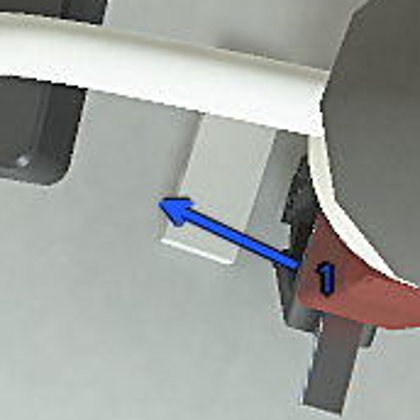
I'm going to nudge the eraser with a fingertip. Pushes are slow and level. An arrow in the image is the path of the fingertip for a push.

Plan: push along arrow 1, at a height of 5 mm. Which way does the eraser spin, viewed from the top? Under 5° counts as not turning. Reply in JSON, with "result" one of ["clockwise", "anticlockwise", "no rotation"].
{"result": "clockwise"}
